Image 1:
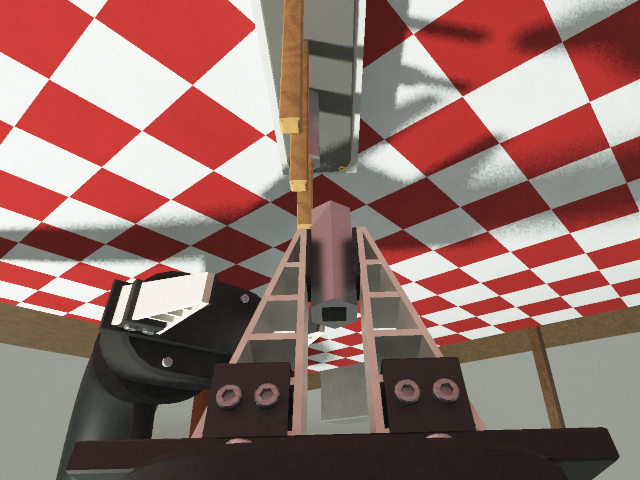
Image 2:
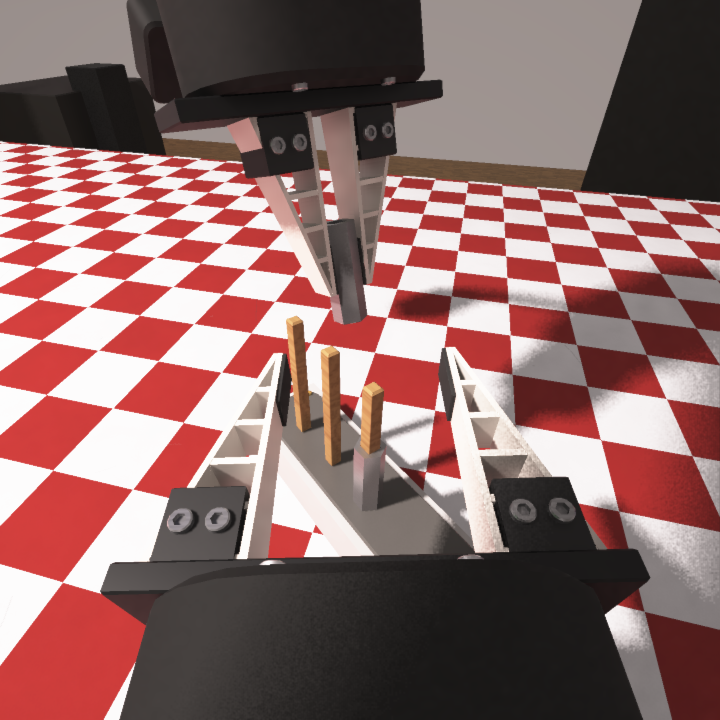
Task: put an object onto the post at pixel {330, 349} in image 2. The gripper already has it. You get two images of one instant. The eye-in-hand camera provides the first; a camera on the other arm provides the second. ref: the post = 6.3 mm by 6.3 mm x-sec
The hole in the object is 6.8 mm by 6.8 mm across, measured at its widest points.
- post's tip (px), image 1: (299,187)
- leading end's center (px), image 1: (330,216)
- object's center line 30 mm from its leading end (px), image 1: (333,286)
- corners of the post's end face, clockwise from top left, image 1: (290,183), (306,183), (307,191), (292,192)
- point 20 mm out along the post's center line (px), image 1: (298,237)
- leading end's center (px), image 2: (350,318)
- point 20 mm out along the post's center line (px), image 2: (328,310)
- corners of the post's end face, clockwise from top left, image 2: (321,348), (331,344), (338,350), (328,355)
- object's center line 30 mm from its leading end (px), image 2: (339,247)
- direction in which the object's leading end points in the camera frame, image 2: [0.14, 0.89, 0.43]
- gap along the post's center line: 11.9 mm
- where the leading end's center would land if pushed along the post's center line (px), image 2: (350,341)
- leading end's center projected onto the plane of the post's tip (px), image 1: (330,187)

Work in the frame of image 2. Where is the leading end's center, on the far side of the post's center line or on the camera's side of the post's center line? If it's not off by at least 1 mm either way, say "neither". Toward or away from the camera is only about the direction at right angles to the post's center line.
far side

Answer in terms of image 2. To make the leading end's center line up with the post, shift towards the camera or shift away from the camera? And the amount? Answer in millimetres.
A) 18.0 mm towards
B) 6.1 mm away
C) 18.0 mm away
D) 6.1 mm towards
D

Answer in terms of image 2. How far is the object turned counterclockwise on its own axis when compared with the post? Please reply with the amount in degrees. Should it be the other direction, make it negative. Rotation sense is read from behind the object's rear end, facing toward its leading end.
0.0

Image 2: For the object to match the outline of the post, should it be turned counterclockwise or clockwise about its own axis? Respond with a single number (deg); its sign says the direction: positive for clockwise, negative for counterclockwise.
0.0

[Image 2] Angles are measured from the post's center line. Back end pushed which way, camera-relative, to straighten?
Toward the camera.

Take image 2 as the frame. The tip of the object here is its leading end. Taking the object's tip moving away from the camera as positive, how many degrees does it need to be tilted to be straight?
13.2°

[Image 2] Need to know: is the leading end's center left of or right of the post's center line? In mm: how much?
right, 9.0 mm

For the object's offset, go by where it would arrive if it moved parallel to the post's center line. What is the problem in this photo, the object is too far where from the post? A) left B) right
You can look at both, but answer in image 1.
B

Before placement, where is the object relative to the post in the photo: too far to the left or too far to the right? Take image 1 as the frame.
It's too far to the right.
